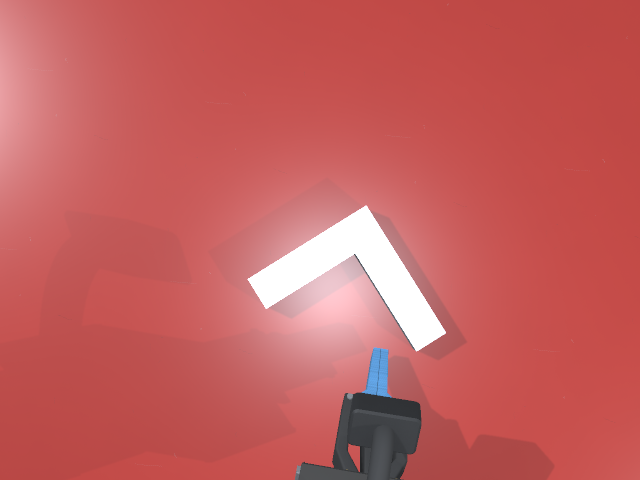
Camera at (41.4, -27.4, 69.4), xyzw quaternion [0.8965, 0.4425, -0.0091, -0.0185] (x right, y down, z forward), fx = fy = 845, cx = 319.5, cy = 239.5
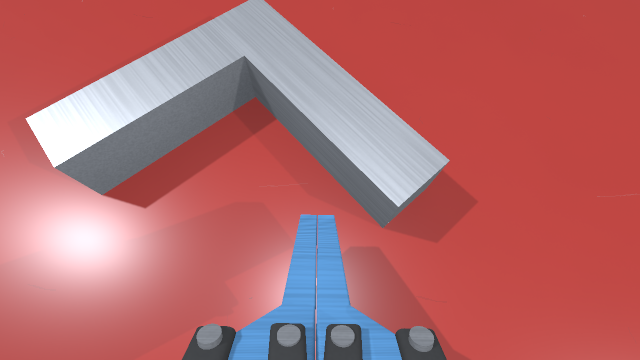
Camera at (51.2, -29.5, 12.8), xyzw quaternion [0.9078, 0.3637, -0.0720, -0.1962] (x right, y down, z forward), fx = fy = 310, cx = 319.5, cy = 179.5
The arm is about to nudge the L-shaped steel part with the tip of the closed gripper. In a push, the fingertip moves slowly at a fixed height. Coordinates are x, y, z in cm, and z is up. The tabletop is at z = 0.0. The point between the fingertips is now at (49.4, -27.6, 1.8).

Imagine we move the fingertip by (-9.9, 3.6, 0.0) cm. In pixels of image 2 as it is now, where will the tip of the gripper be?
(219, 41)

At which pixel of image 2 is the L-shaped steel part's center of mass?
(251, 104)

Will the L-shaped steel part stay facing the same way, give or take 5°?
Yes
